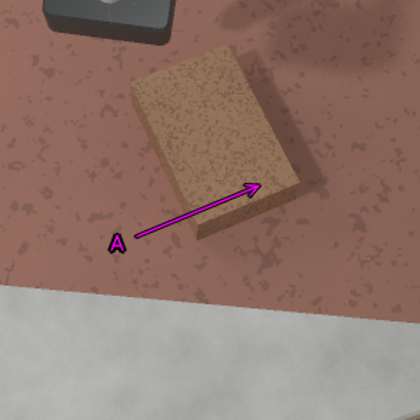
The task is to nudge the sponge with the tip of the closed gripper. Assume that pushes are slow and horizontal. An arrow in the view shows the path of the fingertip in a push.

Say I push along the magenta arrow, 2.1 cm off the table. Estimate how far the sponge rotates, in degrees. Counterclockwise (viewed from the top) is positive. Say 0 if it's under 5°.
37
